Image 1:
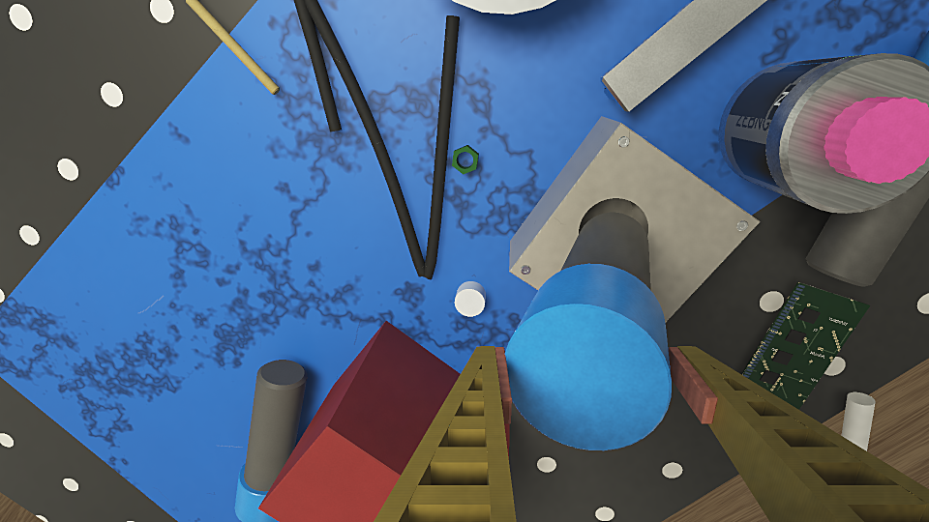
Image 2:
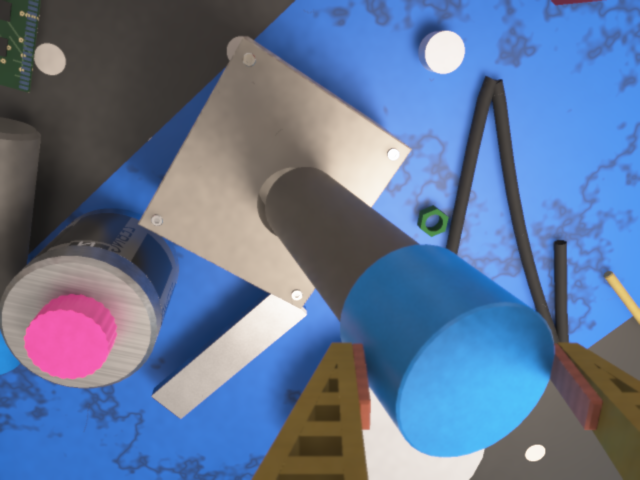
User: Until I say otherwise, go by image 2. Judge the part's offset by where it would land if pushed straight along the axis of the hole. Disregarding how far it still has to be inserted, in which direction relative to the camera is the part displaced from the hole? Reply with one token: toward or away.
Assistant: toward
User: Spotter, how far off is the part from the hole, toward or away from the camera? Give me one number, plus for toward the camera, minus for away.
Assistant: +2.9 mm
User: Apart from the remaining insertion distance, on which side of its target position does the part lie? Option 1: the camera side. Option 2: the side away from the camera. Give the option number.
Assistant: 1
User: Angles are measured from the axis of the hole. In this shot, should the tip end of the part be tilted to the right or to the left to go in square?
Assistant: It should be tilted to the right.
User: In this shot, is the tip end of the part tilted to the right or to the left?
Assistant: It's tilted to the left.
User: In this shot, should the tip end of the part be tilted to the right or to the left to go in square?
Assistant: It should be tilted to the right.
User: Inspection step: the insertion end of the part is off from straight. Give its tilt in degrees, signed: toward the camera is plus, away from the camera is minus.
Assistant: 4.5°
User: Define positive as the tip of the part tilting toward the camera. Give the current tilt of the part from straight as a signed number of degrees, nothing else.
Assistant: 4.5
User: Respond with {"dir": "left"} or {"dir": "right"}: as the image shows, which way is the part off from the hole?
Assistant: {"dir": "right"}
